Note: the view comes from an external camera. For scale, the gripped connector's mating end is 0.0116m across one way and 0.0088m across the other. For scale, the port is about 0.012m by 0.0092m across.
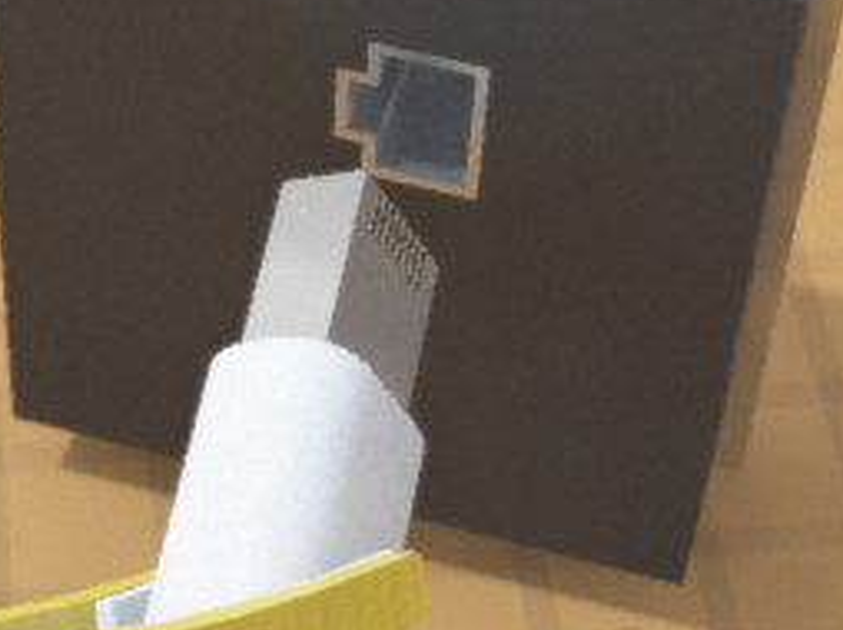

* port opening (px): (423, 122)
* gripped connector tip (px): (362, 222)
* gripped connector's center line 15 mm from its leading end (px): (320, 401)
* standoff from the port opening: 8.1 mm
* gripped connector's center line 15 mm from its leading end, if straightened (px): (303, 382)
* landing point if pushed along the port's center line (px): (391, 141)
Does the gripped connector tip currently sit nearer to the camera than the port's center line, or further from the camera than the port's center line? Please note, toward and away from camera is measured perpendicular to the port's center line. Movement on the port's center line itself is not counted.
further
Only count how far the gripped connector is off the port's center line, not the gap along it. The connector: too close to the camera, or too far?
Too far
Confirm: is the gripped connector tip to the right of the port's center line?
no
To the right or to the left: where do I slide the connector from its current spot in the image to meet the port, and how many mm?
To the right, 1.7 mm
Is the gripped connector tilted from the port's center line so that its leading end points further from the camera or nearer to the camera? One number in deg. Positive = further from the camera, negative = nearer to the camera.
-5.6
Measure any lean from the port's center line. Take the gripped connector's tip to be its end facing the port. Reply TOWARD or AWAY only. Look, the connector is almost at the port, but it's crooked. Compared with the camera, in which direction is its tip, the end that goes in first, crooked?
TOWARD
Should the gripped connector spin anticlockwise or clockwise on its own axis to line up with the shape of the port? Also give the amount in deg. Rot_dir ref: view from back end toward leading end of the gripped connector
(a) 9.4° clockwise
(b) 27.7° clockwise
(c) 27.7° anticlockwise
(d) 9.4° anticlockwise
b
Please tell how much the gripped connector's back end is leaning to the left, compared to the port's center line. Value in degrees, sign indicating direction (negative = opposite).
-5.7
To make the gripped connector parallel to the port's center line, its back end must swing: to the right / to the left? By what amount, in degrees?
5.7° left
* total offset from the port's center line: 3.6 mm
